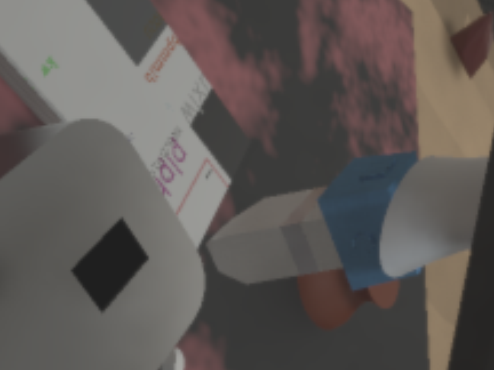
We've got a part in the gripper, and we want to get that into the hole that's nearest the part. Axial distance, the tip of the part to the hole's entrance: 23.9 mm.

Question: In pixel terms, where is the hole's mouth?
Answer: x=112, y=263

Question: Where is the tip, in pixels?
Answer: x=225, y=245

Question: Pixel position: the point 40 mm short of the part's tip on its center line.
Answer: x=463, y=202

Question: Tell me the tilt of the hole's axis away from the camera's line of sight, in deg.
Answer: 48°

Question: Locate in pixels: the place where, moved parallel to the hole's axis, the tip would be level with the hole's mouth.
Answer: x=97, y=264

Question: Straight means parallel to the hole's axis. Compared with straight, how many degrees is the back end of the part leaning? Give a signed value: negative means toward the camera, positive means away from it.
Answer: +2°

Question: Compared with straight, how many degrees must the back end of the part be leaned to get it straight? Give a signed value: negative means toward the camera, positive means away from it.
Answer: -2°

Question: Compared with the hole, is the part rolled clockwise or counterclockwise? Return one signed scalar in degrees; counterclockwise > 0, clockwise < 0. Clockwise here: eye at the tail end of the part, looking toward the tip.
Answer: -9

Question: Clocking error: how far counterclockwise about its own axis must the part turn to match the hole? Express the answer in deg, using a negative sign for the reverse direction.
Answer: +9

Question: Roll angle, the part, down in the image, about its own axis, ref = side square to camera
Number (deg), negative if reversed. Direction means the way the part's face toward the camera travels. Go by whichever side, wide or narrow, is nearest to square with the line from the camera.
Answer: +22

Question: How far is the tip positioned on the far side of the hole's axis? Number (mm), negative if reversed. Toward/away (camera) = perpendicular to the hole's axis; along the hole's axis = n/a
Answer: -3.1

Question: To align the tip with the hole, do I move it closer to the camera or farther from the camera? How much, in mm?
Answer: Farther, 3.1 mm

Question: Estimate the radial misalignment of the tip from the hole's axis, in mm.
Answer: 3.2 mm
